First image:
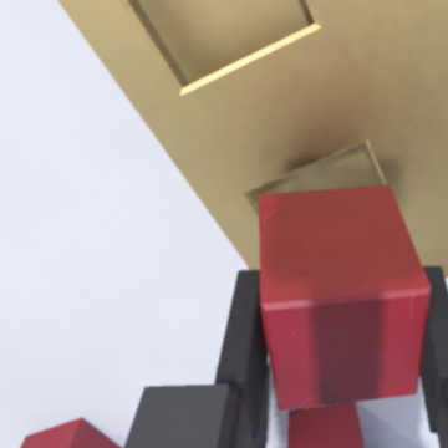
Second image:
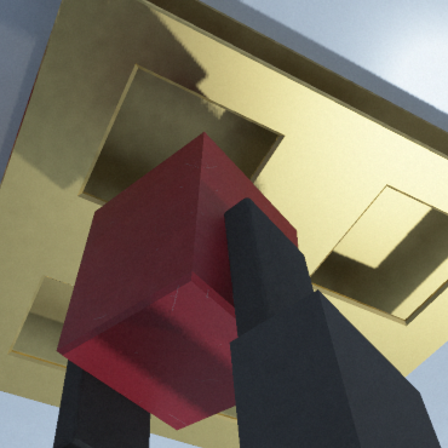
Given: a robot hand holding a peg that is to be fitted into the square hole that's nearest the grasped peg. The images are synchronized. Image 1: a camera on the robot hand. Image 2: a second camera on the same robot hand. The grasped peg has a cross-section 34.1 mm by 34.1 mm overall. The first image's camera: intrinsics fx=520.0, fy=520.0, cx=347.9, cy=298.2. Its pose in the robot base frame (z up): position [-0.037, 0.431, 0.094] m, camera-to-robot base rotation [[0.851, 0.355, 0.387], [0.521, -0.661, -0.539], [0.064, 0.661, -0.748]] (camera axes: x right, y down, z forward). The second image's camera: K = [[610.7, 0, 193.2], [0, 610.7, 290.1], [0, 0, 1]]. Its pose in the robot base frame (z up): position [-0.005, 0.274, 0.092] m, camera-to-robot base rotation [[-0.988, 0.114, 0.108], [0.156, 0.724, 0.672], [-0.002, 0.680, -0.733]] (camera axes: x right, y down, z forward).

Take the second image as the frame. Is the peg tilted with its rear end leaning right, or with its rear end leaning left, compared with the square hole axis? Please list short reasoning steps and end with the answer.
Leading end at [196, 218]
30 mm back along its center line: [187, 310]
If it were straight, that would be at [196, 306]
The difference has a component of 8.2 px left
At about 4.91 px/mm, that's 8.2 / 4.91 = 1.7 mm
Its rear end leans asin(1.7 / 30) = 3° that way, so its leading end points right
Final answer: left
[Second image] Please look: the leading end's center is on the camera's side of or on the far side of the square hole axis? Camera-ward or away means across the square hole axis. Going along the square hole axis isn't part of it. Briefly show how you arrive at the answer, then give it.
The second image: leading end at [196, 218], square hole at [177, 167]
The first image: leading end at [326, 241], square hole at [331, 219]
Let g be the gap along the axis, d the offset away from the second image's camera, and s the offset to the right in the second image
s ≈ 4.9 mm
In the second image it looks 11.8 mm out along the axis: 0.52 g + 0.85 d - 0.02 s = 11.8
In the first image it looks 6.0 mm out along the axis: 0.54 g - 0.6 d - 0.59 s = 6.0
Solving: g = 19.1 mm, d = 2.3 mm
Final answer: far side
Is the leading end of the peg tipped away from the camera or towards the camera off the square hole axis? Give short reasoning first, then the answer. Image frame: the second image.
Leading end at [196, 218]
30 mm back along its center line: [187, 310]
If it were straight, that would be at [196, 306]
The difference has a component of 5.3 px away from the camera
At about 3.5 px/mm, that's 5.3 / 3.5 = 1.5 mm
Its rear end leans asin(1.5 / 30) = 3° that way, so its leading end points towards the camera
Final answer: towards
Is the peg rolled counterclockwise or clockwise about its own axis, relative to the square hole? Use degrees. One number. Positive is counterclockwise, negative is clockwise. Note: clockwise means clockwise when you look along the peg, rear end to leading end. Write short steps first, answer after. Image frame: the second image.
Across its leading end, its midline runs from [147, 249] to [250, 183]
Matched to the square hole, that would run from [167, 261] to [228, 168]
So it's rolled about 23° clockwise
Final answer: -23
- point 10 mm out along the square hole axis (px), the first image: [333, 237]
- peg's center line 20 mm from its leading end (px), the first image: [335, 286]
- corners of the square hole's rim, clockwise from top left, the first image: [247, 193], [365, 143], [408, 243], [303, 282]
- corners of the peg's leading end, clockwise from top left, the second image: [100, 209], [203, 134], [291, 227], [189, 285]
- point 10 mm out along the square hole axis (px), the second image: [176, 188]
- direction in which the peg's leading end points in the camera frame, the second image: [0.06, -0.71, 0.70]
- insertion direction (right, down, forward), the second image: [0.00, -0.68, 0.73]
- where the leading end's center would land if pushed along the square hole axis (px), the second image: [196, 175]
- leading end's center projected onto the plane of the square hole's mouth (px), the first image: [324, 205]
